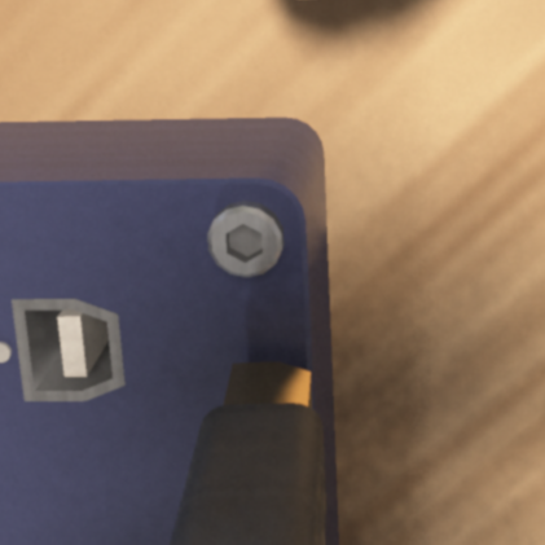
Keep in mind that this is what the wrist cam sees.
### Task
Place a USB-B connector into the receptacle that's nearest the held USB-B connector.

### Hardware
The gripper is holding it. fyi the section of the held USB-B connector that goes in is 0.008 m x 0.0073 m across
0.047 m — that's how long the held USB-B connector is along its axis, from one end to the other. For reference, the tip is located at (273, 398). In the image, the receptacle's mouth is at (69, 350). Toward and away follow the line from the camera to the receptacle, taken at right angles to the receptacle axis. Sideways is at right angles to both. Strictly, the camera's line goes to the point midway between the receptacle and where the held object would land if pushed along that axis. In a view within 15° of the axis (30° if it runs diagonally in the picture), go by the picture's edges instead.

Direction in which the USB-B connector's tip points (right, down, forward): [-0.02, -0.29, 0.96]
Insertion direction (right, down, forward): [0.02, -0.29, 0.96]
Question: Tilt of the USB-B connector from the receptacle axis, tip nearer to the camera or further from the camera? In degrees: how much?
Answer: 1 degree further
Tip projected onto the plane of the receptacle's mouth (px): (276, 388)
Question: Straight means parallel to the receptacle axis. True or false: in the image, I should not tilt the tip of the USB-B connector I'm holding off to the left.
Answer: True
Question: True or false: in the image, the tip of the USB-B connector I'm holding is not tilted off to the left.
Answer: False
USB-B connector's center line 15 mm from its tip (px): (261, 483)
